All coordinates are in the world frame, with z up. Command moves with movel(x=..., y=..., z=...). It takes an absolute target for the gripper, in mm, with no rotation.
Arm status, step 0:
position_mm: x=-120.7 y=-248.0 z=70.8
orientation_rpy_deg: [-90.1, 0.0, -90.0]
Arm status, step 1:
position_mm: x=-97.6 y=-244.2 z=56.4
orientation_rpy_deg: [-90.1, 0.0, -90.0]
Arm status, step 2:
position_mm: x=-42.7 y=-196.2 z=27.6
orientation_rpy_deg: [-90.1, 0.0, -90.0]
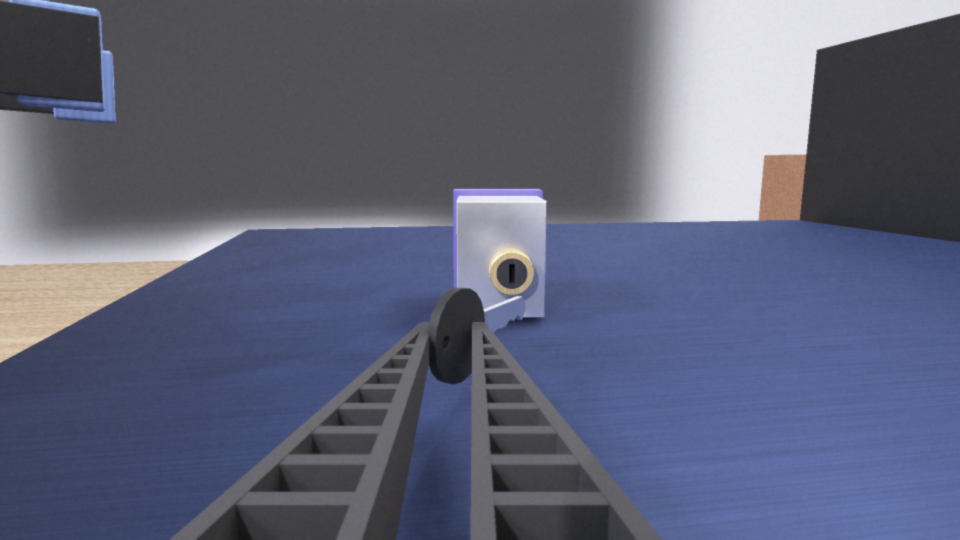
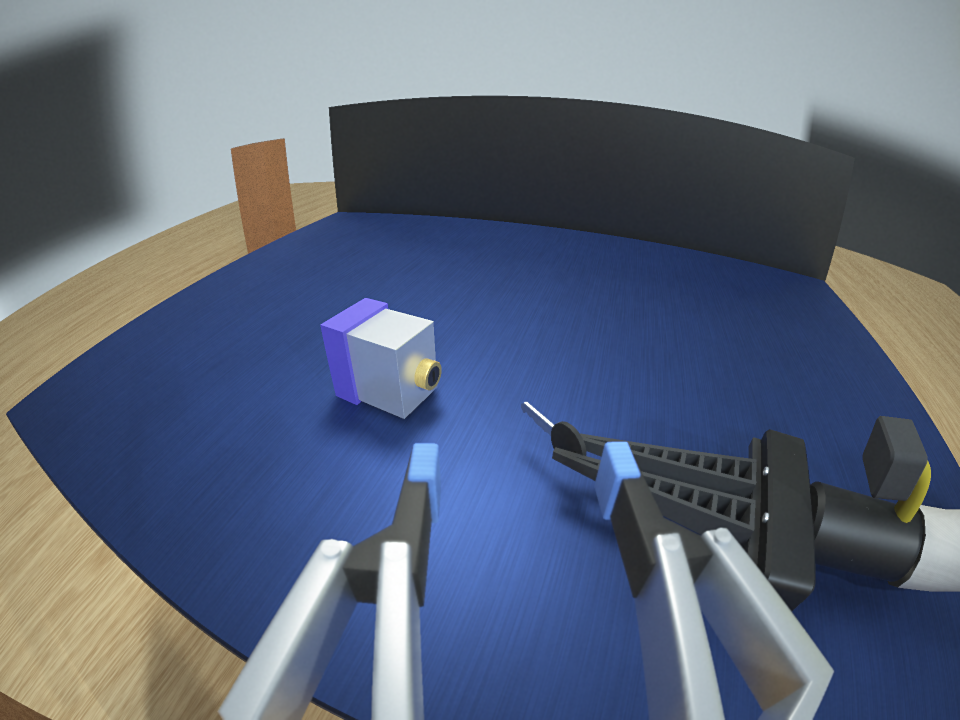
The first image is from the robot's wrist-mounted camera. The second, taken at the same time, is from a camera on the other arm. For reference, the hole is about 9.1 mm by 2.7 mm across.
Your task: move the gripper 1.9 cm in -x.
movel(x=-61.7, y=-196.2, z=27.6)
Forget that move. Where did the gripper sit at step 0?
x=-120.7 y=-248.0 z=70.8
